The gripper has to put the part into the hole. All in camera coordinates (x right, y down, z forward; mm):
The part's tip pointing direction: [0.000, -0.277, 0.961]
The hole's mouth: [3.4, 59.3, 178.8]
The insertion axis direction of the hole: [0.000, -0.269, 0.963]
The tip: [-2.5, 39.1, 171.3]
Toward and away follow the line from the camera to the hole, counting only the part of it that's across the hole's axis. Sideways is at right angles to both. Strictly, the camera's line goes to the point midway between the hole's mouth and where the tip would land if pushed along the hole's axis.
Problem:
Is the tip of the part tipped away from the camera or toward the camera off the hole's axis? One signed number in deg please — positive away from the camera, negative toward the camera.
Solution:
-1
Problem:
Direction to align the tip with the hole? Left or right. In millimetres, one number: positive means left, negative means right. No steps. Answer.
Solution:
-6
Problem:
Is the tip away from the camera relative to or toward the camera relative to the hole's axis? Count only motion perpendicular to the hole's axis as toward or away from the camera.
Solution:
Toward
